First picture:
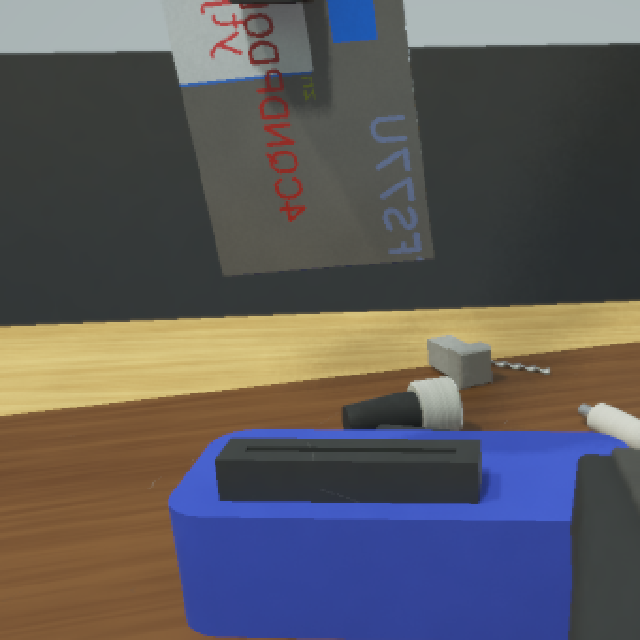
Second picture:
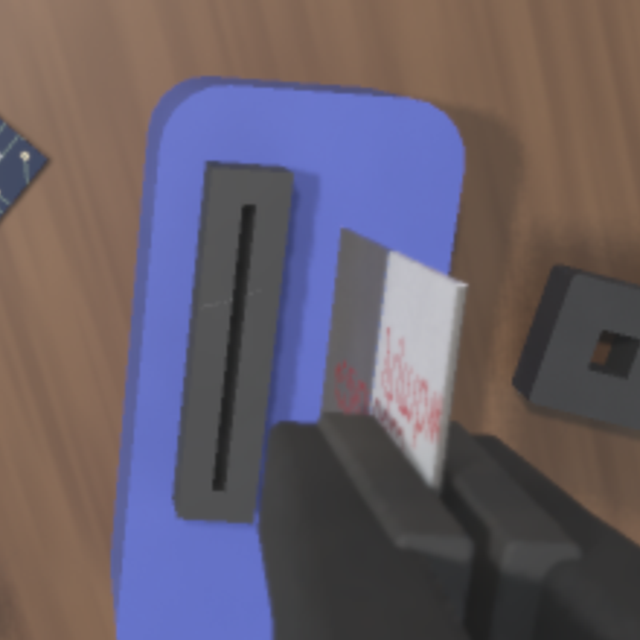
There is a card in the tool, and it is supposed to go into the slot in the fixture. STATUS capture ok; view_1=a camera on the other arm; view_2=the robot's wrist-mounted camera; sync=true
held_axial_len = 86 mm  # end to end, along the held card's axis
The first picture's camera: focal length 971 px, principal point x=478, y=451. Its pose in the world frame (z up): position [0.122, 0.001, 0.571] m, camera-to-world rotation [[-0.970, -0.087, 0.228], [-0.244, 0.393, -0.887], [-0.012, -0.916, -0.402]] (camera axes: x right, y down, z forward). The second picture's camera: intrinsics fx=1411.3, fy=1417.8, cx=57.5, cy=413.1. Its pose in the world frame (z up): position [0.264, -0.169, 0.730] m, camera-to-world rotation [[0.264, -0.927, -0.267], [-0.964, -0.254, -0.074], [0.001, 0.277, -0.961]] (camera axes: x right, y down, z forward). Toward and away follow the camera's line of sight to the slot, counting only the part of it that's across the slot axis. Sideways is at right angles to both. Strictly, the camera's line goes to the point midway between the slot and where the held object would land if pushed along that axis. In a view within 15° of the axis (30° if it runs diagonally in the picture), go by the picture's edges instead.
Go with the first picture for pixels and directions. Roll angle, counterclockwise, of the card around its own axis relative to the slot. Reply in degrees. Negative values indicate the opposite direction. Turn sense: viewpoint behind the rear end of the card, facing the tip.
0

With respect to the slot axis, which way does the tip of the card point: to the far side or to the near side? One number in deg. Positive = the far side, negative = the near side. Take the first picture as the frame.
+3

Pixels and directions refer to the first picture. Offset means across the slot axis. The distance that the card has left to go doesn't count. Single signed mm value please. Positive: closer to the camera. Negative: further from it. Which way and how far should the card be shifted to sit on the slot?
8.9

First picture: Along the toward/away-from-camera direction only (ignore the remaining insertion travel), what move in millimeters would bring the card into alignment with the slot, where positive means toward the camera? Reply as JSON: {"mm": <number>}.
{"mm": 8.9}

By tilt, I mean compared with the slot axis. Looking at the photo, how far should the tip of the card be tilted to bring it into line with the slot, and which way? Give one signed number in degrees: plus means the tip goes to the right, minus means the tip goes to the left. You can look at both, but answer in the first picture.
-5°
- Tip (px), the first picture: x=328, y=267
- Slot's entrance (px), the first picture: x=350, y=449
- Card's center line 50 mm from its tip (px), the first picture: x=290, y=55
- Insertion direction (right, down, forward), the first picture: [0.01, 0.92, 0.40]
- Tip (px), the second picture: x=324, y=400
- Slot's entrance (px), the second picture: x=233, y=352
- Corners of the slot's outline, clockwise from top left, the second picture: x=242, y=204, x=256, y=205, x=225, y=491, x=211, y=490
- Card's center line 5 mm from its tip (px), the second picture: x=328, y=406
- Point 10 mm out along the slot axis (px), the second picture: x=240, y=365
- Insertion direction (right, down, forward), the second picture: [0.00, -0.28, 0.96]
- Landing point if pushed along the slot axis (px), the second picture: x=279, y=334
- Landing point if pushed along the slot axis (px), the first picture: x=340, y=437
